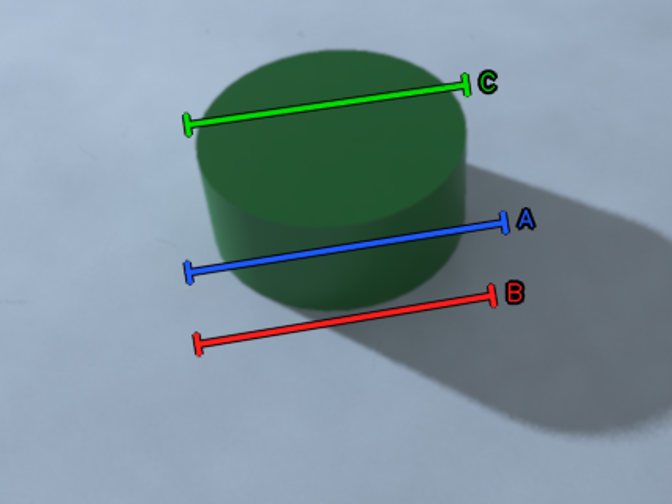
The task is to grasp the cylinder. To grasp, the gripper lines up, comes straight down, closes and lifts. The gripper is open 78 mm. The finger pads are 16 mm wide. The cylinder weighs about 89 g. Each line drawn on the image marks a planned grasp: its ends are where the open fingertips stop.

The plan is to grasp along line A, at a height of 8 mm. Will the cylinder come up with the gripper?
Yes.
